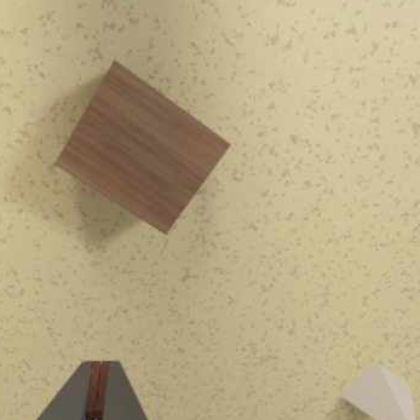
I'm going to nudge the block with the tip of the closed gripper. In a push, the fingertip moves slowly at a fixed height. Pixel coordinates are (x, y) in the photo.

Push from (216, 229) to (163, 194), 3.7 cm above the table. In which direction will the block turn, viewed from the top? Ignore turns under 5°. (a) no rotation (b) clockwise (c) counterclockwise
b
